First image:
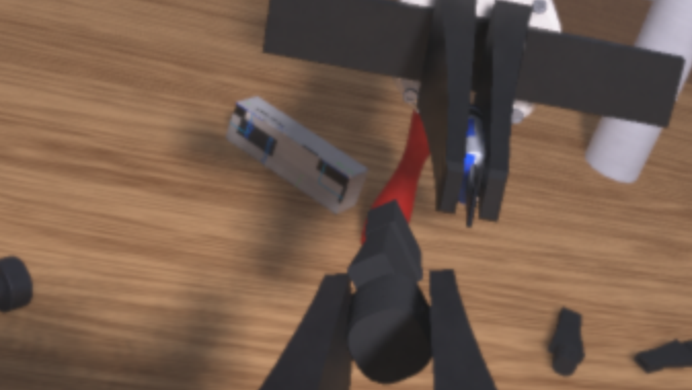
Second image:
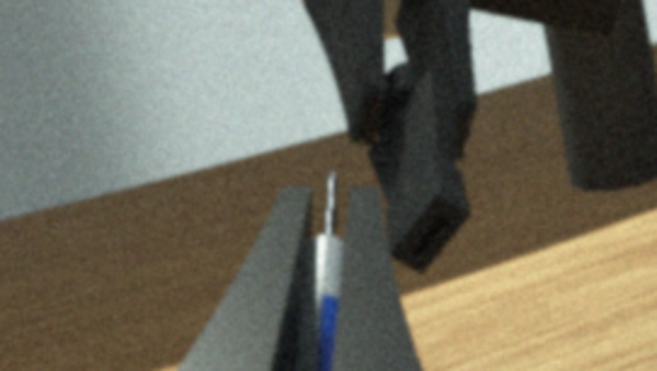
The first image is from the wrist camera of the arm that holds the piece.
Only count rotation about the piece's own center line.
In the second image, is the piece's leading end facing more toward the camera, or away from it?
toward
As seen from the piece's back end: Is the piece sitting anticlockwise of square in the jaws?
yes
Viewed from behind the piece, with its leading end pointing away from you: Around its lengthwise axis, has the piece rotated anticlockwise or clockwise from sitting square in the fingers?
anticlockwise
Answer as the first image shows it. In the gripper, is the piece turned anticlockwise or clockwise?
anticlockwise
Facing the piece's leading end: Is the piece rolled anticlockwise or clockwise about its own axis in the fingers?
clockwise
